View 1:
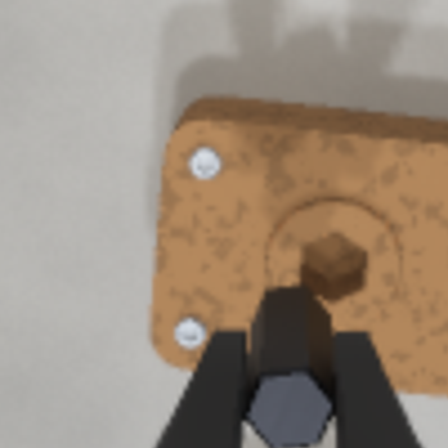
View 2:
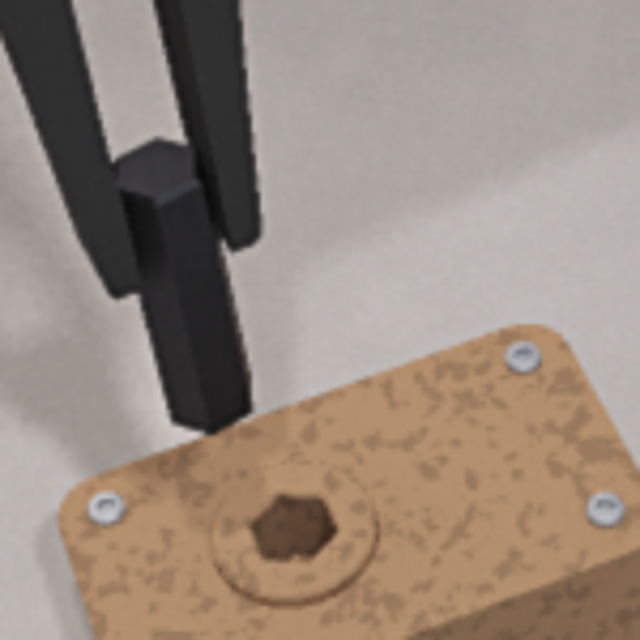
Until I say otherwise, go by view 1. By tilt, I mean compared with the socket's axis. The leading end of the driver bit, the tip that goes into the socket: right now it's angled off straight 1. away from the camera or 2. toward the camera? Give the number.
1
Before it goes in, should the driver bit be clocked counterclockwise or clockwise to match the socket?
counterclockwise
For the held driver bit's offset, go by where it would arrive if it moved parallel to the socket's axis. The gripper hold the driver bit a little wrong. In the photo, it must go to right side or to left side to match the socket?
Right side
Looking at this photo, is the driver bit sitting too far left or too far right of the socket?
It's sitting too far left.
